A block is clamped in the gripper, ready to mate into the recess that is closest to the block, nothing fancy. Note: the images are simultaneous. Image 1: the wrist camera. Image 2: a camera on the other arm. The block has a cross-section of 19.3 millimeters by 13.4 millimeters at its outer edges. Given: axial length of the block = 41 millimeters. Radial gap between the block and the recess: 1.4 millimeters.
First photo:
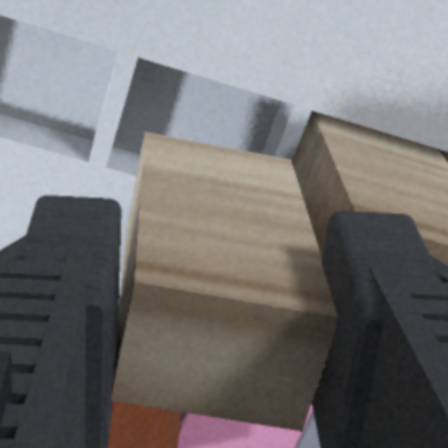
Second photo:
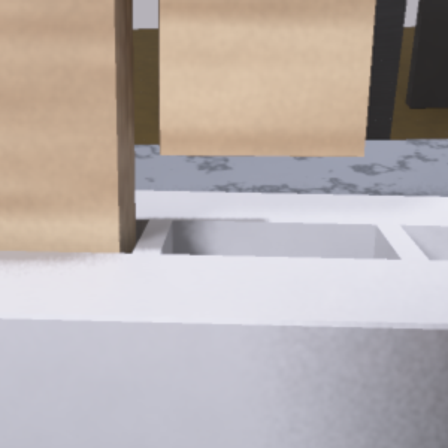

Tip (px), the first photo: (207, 193)
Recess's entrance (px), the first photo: (198, 136)
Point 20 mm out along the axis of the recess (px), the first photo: (202, 192)
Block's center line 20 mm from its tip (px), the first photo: (213, 260)
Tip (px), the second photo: (254, 147)
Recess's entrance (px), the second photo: (276, 238)
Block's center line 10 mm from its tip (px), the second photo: (258, 43)
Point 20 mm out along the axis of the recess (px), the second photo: (285, 23)
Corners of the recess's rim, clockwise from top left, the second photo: (172, 220), (376, 224), (402, 259), (159, 254)
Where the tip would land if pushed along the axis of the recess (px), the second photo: (252, 228)
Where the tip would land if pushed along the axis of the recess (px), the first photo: (205, 170)
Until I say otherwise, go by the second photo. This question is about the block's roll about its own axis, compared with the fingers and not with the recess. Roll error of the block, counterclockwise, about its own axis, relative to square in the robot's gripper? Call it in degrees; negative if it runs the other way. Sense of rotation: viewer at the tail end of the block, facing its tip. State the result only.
-8
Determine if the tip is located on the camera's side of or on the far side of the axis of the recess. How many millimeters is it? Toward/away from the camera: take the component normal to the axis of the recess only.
4 mm to the far side
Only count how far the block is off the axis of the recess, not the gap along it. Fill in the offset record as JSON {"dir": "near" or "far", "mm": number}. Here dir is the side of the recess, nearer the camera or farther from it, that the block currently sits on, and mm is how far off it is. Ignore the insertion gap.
{"dir": "far", "mm": 4}
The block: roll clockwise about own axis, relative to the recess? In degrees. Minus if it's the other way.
-6
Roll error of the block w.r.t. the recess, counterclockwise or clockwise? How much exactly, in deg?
6° counterclockwise
